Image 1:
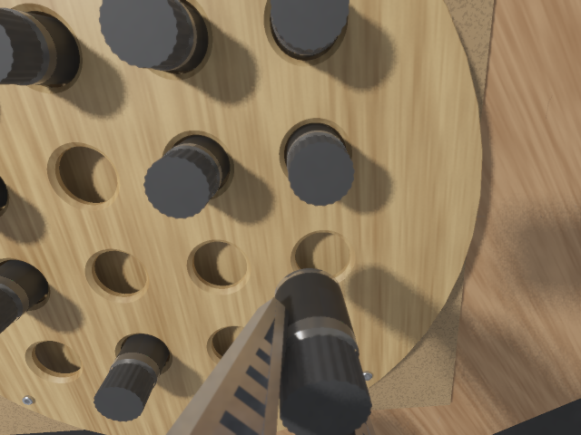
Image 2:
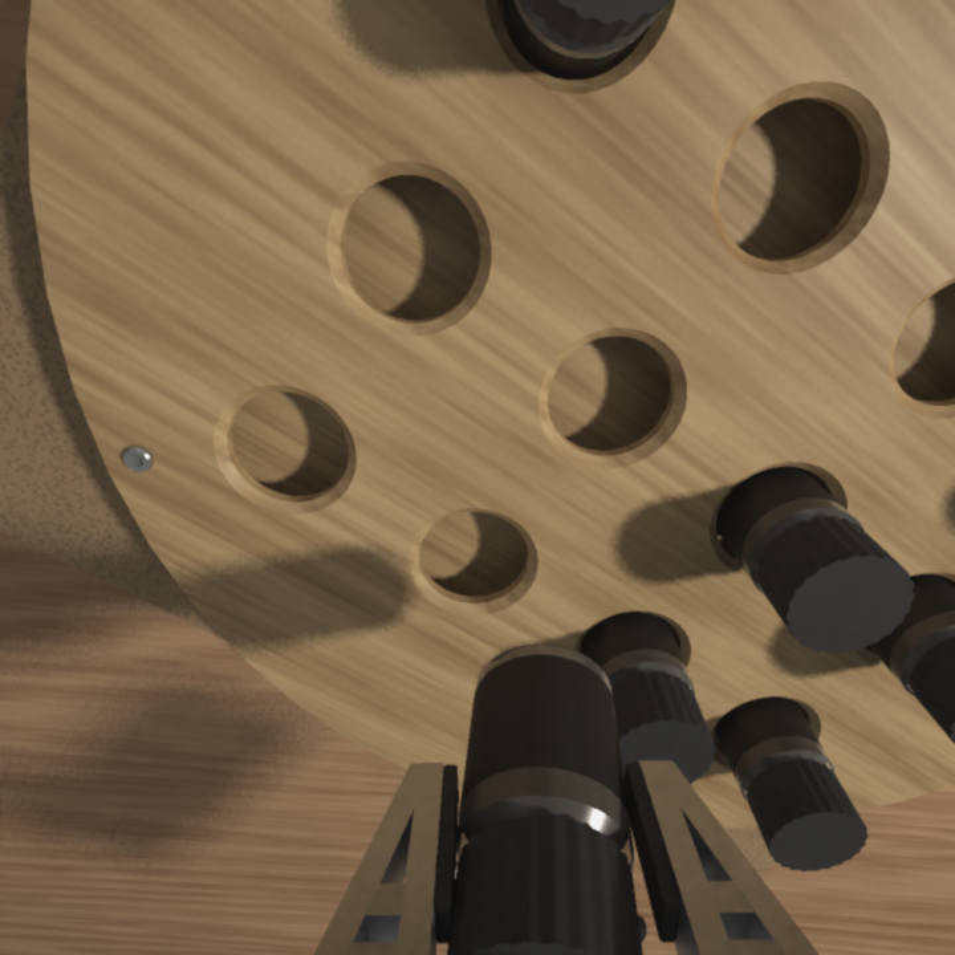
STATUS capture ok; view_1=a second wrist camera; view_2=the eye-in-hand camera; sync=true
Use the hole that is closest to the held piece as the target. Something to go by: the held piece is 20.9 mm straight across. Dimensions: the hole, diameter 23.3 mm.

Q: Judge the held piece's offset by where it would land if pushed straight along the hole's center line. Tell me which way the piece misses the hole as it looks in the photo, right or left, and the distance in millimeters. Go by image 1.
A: Left, 7 millimeters
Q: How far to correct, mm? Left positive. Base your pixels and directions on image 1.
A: -7 mm
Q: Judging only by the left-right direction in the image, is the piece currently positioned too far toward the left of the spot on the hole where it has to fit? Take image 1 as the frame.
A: Yes
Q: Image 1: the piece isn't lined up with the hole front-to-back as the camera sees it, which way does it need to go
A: back, away from the camera
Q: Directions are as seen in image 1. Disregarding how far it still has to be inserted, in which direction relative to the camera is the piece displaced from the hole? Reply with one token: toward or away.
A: toward
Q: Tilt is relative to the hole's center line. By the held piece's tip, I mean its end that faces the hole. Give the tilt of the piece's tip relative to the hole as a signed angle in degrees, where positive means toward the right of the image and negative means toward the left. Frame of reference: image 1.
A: -3°
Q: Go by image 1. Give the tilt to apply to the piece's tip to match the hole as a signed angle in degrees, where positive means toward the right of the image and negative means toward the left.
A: +3°
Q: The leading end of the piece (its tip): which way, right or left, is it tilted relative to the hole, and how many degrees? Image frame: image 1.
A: Left, 3°
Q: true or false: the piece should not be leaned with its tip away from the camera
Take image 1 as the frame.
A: false
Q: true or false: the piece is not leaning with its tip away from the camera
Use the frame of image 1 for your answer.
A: true
